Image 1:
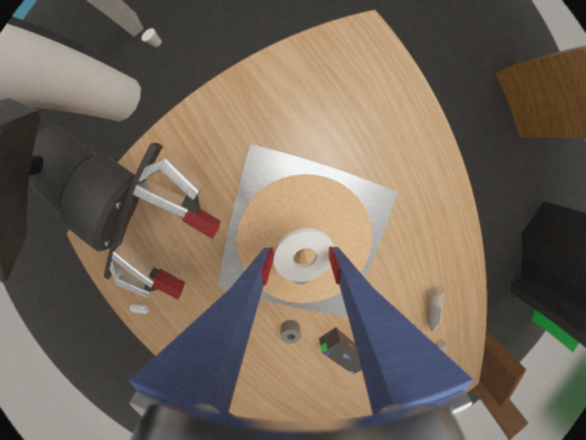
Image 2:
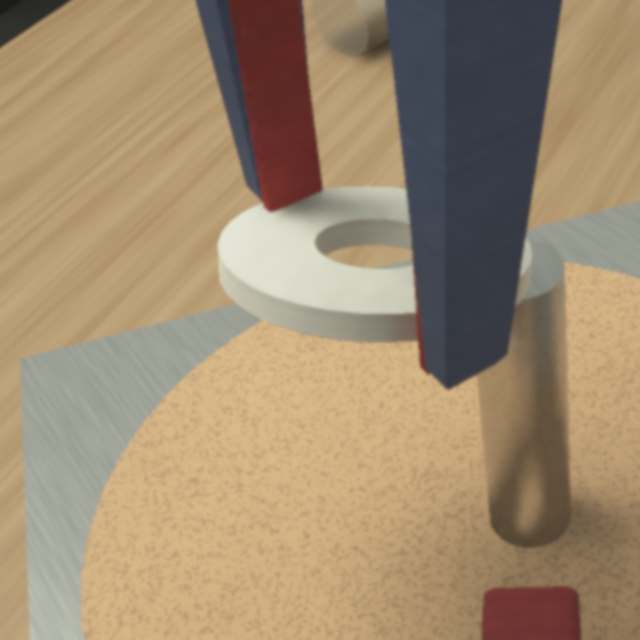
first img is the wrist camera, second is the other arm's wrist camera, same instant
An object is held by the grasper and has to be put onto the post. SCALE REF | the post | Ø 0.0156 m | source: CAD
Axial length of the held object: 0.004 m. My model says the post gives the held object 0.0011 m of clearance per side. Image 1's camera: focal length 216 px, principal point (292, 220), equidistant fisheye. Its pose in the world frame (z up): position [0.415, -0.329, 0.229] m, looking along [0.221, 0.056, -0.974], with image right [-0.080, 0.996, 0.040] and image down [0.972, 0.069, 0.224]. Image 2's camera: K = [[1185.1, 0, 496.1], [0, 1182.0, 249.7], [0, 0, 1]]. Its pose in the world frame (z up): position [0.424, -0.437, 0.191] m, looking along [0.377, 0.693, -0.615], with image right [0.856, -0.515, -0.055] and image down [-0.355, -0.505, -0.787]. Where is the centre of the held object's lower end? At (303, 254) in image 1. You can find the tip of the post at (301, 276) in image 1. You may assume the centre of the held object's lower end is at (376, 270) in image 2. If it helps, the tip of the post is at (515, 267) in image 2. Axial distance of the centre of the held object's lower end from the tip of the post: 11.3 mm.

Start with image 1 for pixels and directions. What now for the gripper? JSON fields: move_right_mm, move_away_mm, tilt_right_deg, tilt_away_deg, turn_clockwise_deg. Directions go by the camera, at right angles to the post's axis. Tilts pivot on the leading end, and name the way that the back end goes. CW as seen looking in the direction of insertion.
{"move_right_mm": -5.2, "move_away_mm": 23.3, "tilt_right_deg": -5, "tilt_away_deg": -15, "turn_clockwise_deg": 0}
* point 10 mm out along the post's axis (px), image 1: (302, 282)
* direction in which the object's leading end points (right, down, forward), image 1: [-0.16, -0.45, 0.88]
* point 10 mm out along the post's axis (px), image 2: (512, 217)
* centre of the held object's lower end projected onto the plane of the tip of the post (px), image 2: (385, 328)
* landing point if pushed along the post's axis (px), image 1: (302, 249)
